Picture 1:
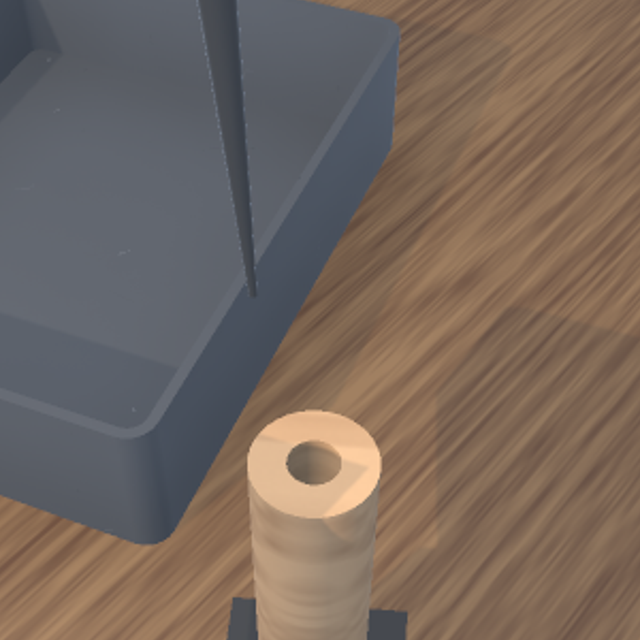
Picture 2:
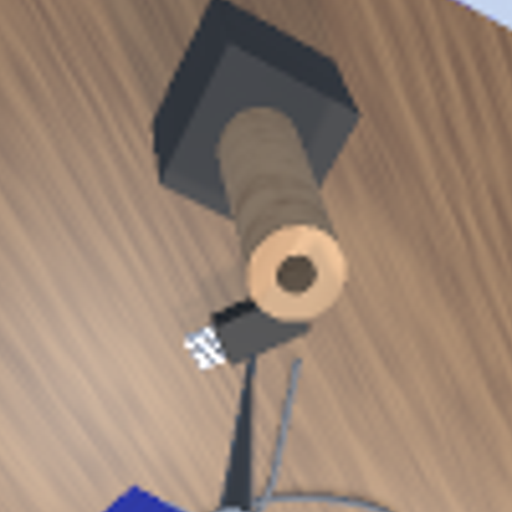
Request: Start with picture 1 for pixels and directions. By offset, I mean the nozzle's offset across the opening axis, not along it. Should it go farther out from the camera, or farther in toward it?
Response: Farther in toward the camera, 7.9 mm.
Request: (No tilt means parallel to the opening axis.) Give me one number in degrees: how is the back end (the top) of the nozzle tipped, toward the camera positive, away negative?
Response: -8°
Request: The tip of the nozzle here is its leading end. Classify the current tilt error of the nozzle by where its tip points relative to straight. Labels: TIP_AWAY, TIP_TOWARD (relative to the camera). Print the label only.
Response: TIP_TOWARD
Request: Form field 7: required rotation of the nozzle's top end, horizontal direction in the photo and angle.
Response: Right, 4°
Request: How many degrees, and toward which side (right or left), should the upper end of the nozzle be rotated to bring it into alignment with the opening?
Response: 4° to the right
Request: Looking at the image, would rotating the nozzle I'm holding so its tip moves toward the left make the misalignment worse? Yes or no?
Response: No
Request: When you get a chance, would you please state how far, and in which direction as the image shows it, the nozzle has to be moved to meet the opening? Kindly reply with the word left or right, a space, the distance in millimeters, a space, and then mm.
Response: right 7.0 mm
